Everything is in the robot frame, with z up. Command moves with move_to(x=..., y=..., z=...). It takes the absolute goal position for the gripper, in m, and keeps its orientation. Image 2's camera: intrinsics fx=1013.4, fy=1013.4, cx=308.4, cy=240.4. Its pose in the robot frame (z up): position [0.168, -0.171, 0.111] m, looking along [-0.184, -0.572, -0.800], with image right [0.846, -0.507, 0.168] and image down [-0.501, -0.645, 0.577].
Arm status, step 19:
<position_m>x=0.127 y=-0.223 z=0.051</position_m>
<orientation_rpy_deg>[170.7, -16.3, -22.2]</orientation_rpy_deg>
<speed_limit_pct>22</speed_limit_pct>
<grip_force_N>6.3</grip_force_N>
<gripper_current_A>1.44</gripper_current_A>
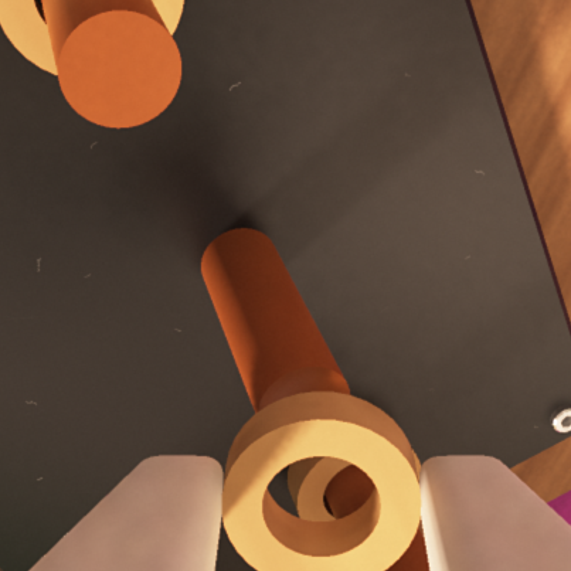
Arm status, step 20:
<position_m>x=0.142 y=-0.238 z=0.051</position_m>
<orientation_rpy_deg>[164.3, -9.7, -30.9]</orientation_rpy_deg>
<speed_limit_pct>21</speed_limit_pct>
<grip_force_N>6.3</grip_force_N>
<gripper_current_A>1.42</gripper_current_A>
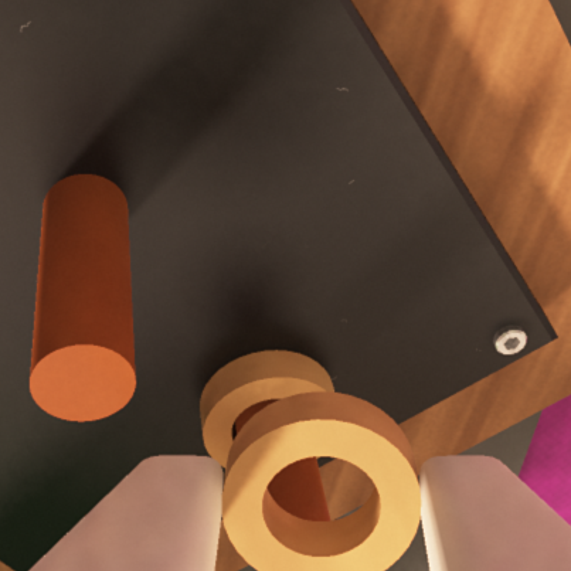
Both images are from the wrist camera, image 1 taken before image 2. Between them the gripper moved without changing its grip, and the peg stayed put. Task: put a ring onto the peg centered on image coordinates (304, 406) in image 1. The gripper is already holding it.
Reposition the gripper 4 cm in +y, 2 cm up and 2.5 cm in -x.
move_to(x=0.117, y=-0.198, z=0.071)
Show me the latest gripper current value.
1.42 A
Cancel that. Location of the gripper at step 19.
x=0.127 y=-0.223 z=0.051
